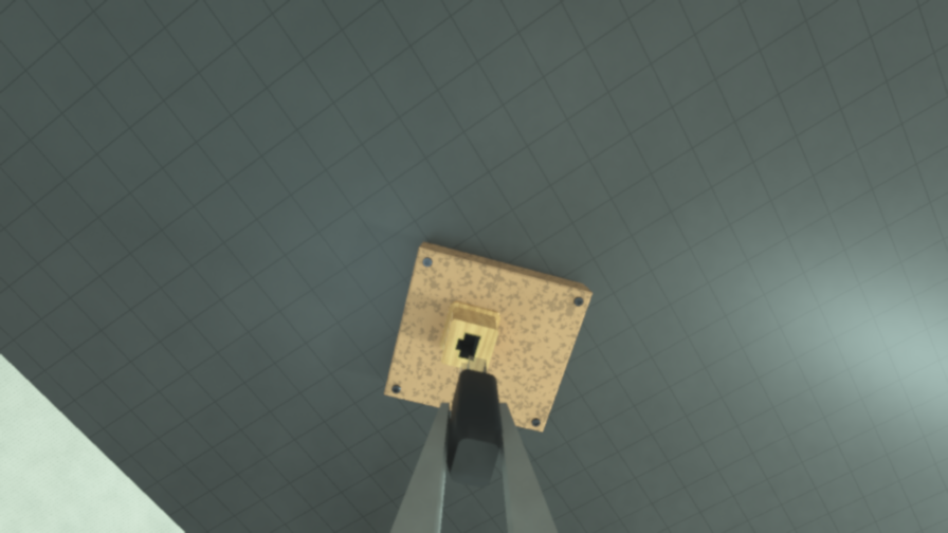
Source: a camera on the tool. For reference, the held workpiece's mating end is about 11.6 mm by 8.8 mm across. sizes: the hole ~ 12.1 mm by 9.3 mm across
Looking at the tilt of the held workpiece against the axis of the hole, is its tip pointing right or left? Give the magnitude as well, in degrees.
0 degrees
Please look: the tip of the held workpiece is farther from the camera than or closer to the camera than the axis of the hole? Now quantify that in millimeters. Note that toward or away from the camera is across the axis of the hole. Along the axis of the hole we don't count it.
1.1 mm farther
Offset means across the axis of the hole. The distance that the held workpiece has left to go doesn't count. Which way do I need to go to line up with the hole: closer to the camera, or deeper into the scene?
Closer to the camera.
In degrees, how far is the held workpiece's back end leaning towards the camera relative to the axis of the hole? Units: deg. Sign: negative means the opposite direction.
0
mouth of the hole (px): (469, 346)
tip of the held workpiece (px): (474, 370)
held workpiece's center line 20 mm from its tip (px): (474, 400)
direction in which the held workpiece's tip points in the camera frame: [0.00, -0.23, 0.97]
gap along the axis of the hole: 18.4 mm
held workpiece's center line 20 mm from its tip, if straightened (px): (474, 400)
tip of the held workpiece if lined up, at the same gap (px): (468, 367)
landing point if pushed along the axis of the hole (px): (474, 349)
